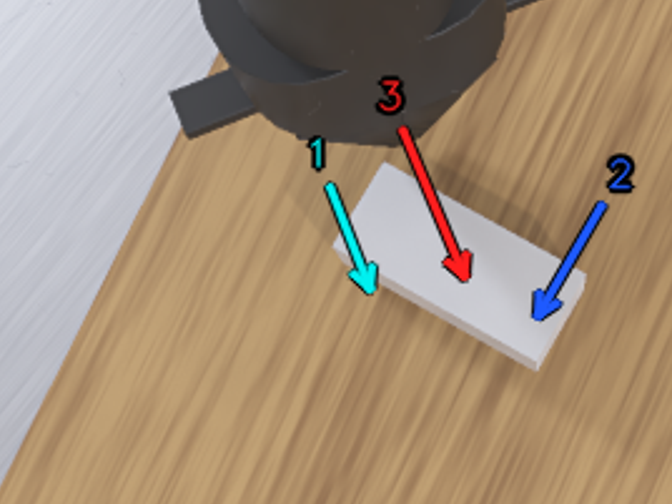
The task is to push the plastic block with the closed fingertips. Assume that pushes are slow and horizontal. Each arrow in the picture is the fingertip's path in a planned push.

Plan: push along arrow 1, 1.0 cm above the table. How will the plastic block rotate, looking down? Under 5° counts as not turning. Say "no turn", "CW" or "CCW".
CCW
